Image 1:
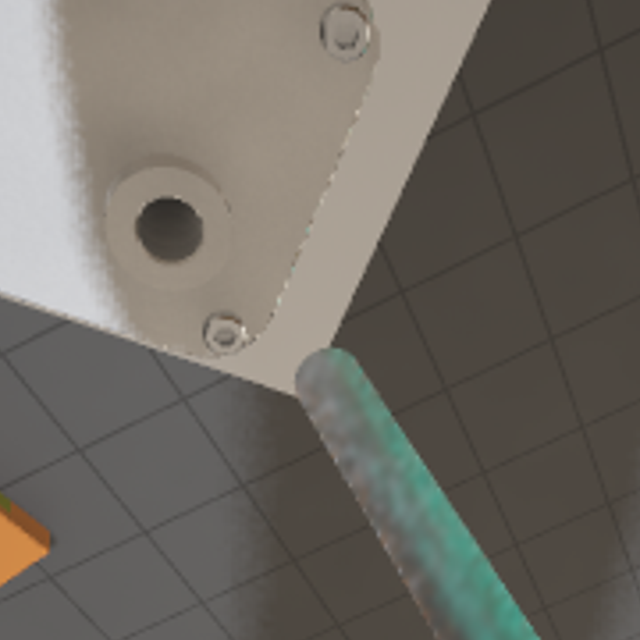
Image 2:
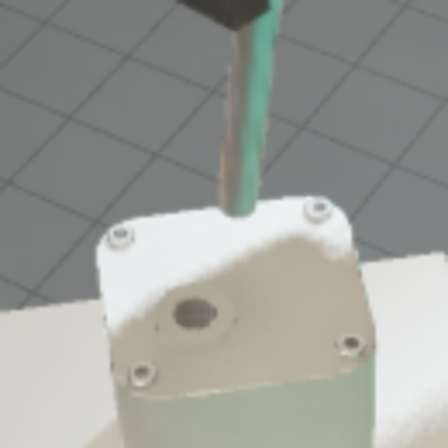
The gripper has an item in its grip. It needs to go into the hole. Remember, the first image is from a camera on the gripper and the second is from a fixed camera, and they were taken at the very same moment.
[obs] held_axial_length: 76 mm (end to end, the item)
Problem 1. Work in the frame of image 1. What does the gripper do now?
Swing the item's back end 9.5° left, pivoting on its tip. Move the item 13.4 mm left and 1.0 mm away from the camera. Then push it straight in.
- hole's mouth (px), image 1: (170, 231)
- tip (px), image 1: (327, 379)
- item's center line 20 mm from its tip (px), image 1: (397, 492)
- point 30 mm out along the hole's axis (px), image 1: (189, 361)
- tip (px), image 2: (236, 202)
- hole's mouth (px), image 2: (194, 312)
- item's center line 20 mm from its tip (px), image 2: (244, 130)
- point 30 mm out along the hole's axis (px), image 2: (185, 202)
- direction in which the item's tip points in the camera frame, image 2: [-0.07, 0.52, 0.85]
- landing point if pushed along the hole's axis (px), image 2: (244, 350)
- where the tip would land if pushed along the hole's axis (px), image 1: (277, 205)
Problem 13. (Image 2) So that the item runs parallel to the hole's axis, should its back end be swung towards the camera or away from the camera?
away
